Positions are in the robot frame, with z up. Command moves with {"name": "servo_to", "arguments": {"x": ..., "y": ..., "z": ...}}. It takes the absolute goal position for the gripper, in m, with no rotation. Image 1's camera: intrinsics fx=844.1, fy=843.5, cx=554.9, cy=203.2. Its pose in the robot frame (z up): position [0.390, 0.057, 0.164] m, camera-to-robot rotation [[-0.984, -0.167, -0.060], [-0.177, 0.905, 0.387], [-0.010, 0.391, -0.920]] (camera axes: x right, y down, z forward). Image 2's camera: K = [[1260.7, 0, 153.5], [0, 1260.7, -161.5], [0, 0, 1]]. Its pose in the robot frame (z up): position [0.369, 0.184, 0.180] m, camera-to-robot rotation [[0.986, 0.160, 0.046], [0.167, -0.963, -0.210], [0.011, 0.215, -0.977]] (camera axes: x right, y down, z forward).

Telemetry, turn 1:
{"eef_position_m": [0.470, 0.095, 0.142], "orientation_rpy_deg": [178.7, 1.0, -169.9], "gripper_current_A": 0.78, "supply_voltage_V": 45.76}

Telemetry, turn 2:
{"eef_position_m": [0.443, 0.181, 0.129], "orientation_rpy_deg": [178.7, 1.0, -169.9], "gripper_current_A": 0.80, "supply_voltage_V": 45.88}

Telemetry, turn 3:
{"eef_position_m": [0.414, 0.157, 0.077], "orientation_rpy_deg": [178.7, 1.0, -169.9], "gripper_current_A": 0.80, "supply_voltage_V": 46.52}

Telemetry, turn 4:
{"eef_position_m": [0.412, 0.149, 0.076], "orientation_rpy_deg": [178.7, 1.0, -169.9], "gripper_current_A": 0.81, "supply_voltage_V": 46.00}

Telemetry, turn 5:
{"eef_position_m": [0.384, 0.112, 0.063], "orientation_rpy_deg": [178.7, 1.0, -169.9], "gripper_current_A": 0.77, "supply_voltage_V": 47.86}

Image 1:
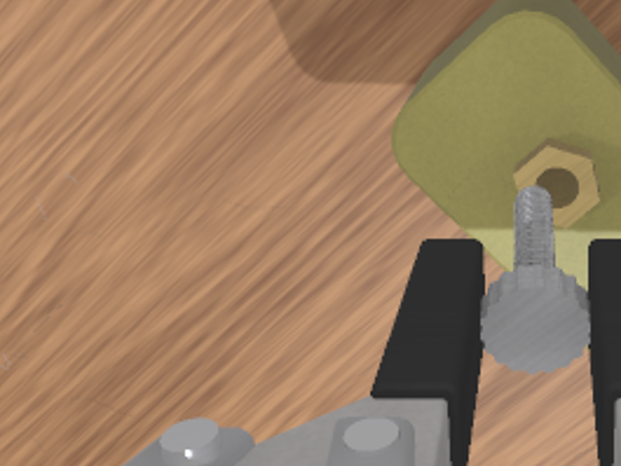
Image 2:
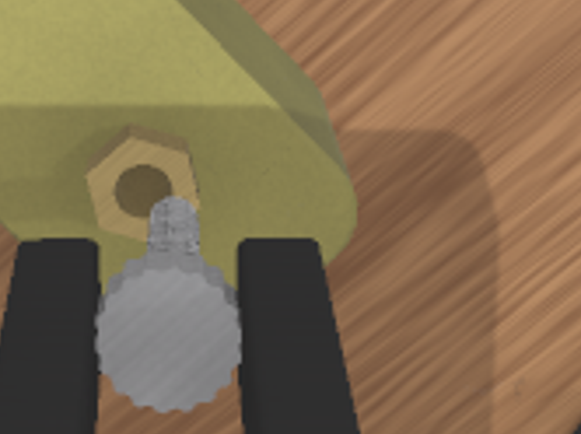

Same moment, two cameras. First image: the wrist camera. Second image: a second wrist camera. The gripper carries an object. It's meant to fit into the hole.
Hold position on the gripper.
{"name": "servo_to", "arguments": {"x": 0.384, "y": 0.112, "z": 0.063}}
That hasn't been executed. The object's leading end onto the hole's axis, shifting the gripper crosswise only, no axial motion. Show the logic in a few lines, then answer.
Now at [0.384, 0.112, 0.063]
Move by [-0.004, 0.000, 0.000]
x: 0.384 - 0.004 = 0.380
y: 0.112 + 0.000 = 0.112
z: 0.063 + 0.000 = 0.063
Final answer: {"name": "servo_to", "arguments": {"x": 0.380, "y": 0.112, "z": 0.063}}
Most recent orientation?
[178.7, 1.0, -169.9]
